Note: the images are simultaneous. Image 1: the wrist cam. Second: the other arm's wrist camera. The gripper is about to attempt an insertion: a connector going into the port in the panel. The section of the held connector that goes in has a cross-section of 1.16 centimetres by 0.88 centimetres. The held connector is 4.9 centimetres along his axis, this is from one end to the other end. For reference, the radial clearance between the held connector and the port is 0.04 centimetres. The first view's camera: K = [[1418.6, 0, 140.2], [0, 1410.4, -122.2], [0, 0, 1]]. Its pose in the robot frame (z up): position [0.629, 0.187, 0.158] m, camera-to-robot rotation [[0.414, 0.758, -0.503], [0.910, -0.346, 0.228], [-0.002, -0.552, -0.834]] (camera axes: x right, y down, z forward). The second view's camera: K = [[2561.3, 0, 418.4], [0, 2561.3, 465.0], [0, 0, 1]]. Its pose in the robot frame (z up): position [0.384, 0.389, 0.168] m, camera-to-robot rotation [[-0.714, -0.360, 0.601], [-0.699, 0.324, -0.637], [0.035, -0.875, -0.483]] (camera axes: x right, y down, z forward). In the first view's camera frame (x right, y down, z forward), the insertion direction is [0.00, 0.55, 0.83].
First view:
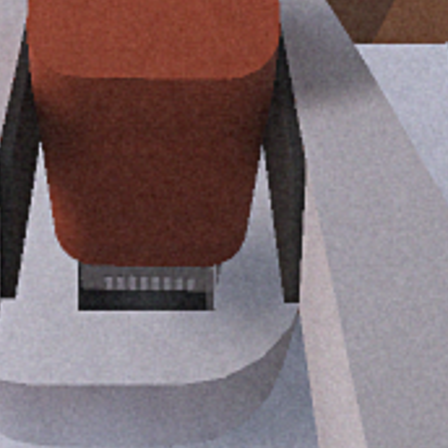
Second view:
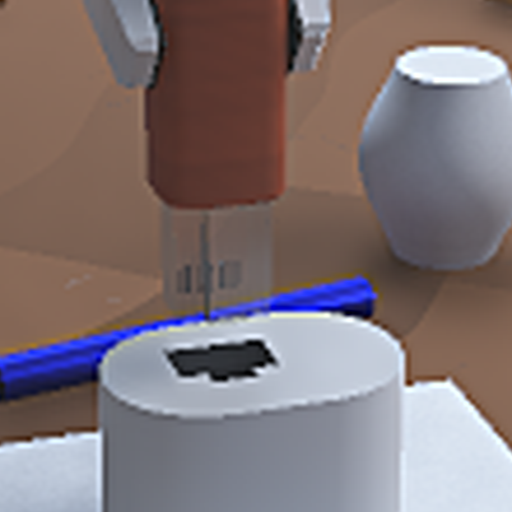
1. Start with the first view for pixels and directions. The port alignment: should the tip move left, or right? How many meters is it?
0.000 m

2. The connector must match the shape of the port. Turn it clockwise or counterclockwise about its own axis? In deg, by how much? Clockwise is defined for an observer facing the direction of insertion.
1° counterclockwise
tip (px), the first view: (150, 253)
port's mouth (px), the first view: (145, 270)
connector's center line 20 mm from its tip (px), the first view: (151, 169)
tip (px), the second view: (216, 304)
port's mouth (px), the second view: (221, 358)
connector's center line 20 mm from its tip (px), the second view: (215, 148)
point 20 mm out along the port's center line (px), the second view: (221, 205)
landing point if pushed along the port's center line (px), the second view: (216, 356)
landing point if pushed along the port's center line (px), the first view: (150, 278)

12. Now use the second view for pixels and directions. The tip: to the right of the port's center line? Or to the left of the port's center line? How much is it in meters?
0.001 m left
